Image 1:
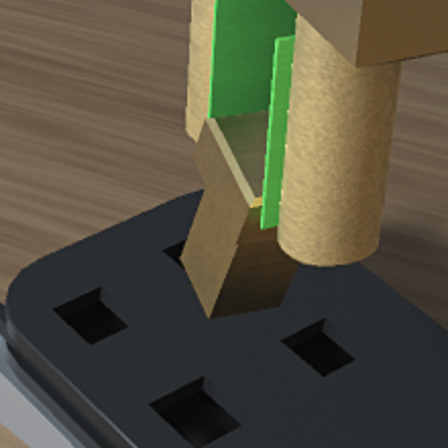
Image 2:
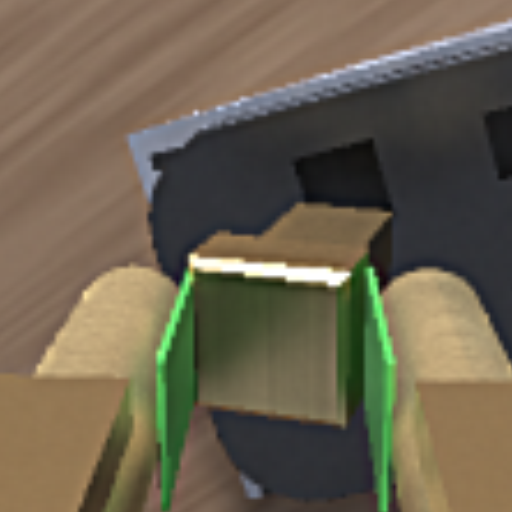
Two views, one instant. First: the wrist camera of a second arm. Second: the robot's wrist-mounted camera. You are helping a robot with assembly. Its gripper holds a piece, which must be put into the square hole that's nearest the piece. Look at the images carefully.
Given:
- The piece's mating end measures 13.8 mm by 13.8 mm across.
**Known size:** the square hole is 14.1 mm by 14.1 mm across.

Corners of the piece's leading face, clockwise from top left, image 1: (184, 263), (246, 253), (273, 307), (209, 317)
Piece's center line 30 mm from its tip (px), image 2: (279, 328)

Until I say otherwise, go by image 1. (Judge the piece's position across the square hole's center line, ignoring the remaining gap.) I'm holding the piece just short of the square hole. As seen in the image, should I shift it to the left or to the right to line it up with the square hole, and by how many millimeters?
To the left, 1.4 mm

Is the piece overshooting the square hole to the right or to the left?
right
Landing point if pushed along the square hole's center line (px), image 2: (356, 205)
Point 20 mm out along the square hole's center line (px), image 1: (212, 333)

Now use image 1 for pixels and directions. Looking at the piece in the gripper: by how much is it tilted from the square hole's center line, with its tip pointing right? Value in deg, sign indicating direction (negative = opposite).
-8
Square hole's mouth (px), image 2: (343, 188)
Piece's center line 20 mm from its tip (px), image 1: (257, 212)

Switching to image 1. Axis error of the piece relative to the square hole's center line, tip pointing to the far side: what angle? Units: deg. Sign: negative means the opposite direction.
9

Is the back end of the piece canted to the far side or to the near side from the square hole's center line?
Near side
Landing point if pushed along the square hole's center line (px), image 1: (209, 400)
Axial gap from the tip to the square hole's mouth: 29.1 mm

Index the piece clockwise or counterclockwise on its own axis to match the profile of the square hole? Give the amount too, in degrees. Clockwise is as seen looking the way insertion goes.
Counterclockwise, 17 degrees
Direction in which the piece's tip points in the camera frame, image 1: [-0.15, 0.63, 0.76]
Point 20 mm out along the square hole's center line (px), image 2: (335, 217)

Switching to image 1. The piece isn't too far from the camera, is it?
Yes, it is.

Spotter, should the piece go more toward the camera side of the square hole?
Yes
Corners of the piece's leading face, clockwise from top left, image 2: (304, 207), (388, 215), (386, 296), (304, 287)
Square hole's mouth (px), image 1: (200, 411)
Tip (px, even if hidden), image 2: (345, 252)
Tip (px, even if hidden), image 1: (228, 285)

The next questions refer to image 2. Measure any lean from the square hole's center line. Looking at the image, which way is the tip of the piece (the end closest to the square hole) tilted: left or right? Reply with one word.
right
